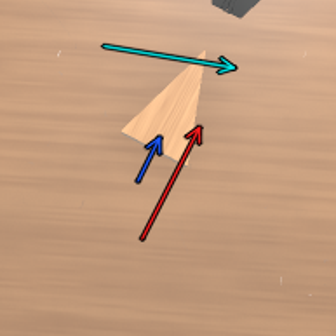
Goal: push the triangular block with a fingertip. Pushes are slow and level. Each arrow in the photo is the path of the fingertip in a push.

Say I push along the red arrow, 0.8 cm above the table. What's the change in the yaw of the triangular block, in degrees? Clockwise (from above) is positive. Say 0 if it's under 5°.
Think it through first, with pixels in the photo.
The push goes from [142, 238] to [199, 127].
In the photo, it goes mostly up.
The center of mass is at [171, 116].
The push's line passes right of the center of mass.
Pushing up, right of the center of mass, turns it counterclockwise.
Answer: -30
